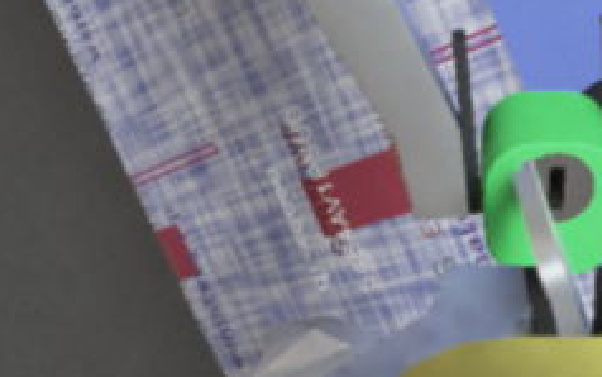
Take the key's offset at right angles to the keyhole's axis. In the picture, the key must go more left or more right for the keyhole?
More right

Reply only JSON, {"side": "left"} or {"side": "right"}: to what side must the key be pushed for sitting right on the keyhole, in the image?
{"side": "right"}

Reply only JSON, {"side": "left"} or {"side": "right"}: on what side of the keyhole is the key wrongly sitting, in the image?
{"side": "left"}

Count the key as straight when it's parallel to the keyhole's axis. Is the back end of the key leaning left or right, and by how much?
Right, 3°

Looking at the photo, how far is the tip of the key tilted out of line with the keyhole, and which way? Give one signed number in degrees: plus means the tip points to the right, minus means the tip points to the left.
-3°

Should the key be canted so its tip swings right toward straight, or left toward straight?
Right

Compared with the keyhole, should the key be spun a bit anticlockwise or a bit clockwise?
clockwise

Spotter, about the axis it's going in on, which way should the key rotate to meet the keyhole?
Clockwise

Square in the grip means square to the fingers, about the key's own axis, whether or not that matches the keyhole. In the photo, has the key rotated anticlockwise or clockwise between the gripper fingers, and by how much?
It has rotated 21° anticlockwise between the fingers.

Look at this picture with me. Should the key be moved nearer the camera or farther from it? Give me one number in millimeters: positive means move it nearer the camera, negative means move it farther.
-6 mm

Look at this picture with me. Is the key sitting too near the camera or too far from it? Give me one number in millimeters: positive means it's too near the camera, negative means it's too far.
+6 mm
